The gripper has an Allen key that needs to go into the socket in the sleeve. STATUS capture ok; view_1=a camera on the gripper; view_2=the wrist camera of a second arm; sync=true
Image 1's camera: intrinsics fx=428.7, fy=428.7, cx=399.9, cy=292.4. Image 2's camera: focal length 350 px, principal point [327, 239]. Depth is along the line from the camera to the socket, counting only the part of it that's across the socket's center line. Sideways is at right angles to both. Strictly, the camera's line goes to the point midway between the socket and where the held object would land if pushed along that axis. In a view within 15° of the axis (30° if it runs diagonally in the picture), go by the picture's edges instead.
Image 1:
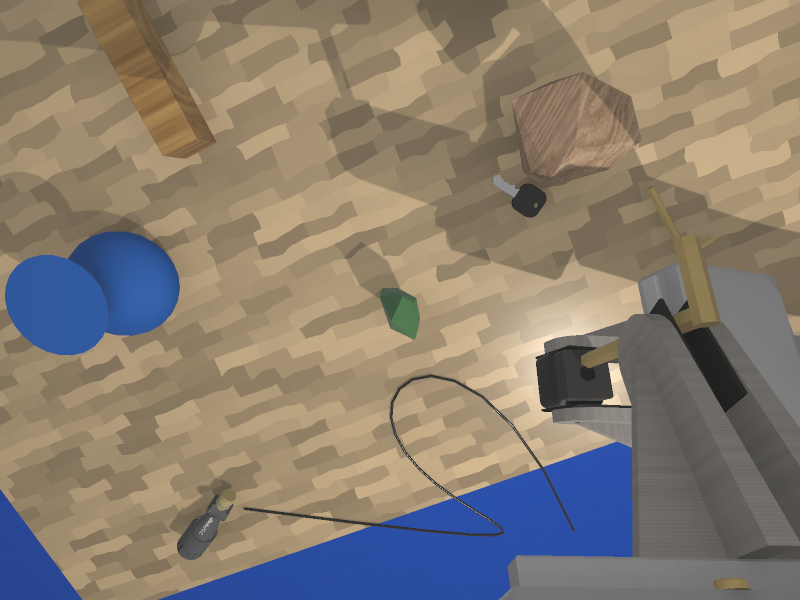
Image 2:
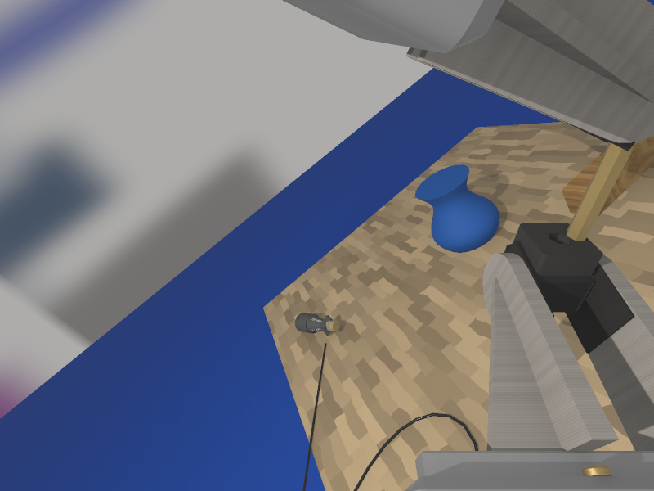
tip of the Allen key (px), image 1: [587, 360]
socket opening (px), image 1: [587, 373]
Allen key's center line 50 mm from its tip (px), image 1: [681, 322]
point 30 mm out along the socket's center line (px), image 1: [636, 356]
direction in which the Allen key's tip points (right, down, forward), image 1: [-0.09, 0.35, 0.93]
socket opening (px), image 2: [559, 238]
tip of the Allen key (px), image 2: [575, 236]
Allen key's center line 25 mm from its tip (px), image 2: [613, 160]
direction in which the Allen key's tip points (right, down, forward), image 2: [0.00, 0.81, 0.58]
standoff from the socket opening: 0.7 mm
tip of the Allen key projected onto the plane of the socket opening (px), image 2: [574, 238]
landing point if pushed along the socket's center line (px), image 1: [586, 361]
